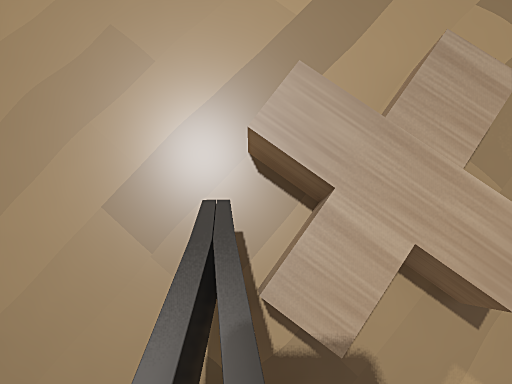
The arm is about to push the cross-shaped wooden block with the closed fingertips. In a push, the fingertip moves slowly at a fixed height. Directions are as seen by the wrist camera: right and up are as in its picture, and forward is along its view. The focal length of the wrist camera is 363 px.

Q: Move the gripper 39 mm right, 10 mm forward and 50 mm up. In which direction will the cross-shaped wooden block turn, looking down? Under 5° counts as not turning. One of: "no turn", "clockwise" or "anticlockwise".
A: clockwise

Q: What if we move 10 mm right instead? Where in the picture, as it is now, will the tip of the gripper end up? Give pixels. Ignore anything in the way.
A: (251, 228)

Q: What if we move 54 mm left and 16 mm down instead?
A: (50, 278)

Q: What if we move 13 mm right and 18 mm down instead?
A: (258, 284)

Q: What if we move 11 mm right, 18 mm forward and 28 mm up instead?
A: (254, 148)
